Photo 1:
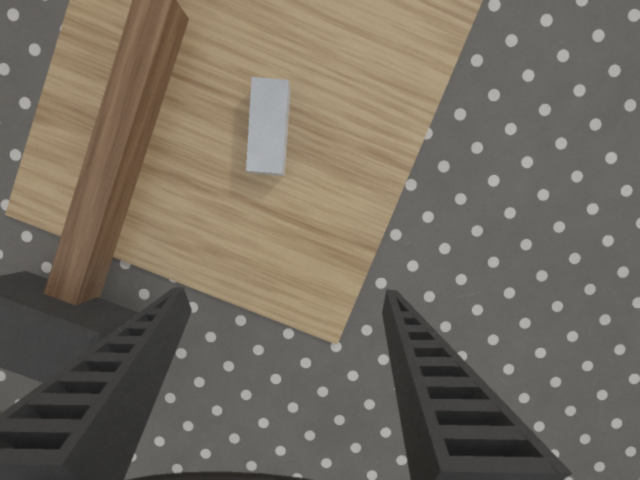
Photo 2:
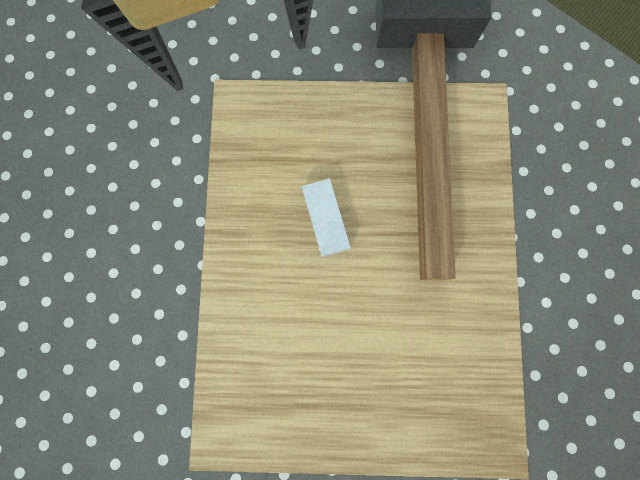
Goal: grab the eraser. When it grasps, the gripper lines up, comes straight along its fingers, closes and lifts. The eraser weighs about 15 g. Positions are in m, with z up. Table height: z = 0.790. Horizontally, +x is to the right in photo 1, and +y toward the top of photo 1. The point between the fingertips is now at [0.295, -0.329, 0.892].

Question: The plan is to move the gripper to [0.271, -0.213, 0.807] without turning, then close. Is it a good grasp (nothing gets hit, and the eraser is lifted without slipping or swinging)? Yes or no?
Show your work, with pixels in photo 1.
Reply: Open fingertips: [205, 80] and [321, 81]
Their height above the table: 0.017 m
Way in: clear.
Between the pads: nothing. They close 0.001 m short of it.
Answer: No

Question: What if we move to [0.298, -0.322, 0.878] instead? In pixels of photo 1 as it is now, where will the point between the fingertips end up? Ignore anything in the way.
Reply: [296, 274]

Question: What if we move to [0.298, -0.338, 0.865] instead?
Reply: [298, 302]
